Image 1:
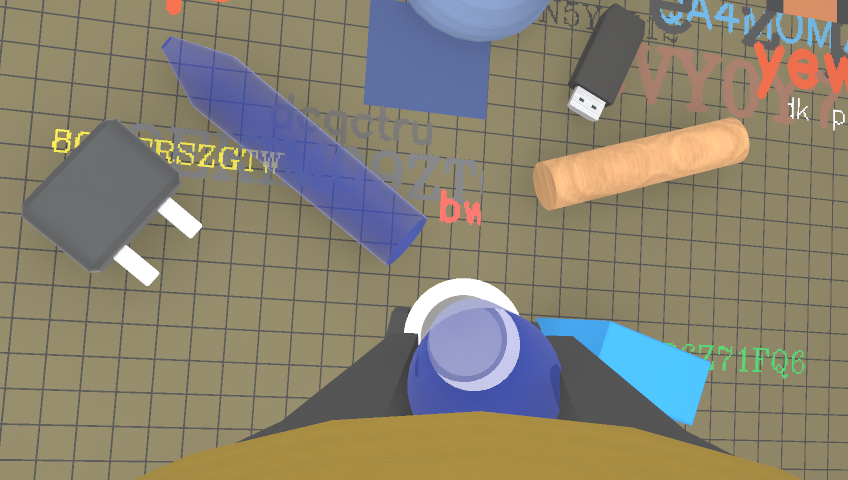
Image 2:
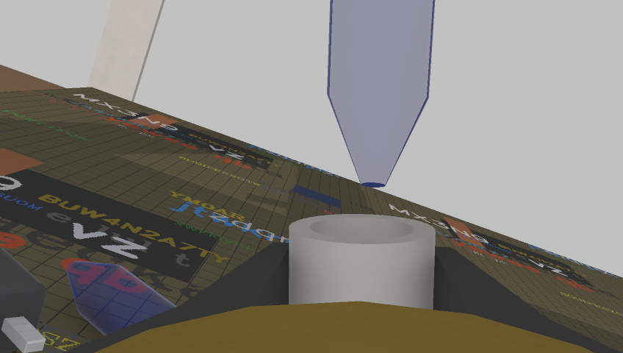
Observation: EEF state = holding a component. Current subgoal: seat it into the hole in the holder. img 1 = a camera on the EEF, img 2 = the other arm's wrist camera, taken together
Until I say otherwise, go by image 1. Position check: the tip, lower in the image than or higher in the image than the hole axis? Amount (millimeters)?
Lower, 0.4 mm

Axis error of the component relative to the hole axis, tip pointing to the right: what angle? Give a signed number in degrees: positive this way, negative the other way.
-1

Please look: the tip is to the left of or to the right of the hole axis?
Right

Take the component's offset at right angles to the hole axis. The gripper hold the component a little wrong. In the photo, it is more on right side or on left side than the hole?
Right side

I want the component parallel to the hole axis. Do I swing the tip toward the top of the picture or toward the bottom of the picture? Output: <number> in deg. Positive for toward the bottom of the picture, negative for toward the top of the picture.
4

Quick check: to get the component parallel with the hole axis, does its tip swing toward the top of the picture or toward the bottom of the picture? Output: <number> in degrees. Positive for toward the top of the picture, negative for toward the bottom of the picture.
-4
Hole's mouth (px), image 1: (463, 338)
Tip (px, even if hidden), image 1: (472, 339)
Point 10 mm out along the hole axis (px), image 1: (463, 338)
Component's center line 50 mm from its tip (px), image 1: (476, 353)
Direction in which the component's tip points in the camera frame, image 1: [0.04, 0.05, 1.00]
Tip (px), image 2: (373, 184)
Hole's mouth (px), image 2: (361, 227)
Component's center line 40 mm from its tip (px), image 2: (381, 12)
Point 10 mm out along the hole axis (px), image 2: (362, 186)
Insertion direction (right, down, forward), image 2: [-0.01, 0.99, 0.13]
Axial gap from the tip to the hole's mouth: 10.4 mm
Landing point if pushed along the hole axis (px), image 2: (372, 227)
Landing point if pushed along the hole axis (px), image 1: (472, 339)

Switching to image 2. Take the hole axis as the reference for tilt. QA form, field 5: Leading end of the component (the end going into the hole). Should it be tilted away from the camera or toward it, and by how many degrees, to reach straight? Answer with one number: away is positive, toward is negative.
-4°

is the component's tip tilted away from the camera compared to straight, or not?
yes

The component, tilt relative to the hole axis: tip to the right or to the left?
Left

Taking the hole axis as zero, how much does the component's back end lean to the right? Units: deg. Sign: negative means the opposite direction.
2

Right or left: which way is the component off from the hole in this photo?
It's off to the right.
